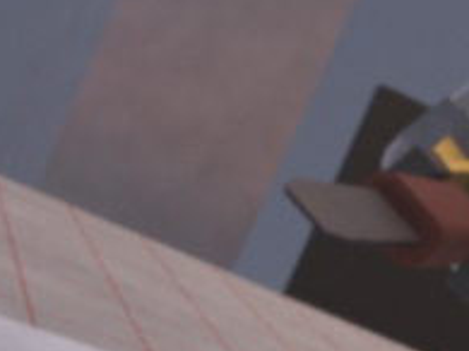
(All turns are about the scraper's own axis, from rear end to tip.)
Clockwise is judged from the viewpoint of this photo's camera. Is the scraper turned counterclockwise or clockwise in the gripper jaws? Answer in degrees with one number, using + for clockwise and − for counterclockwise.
-5
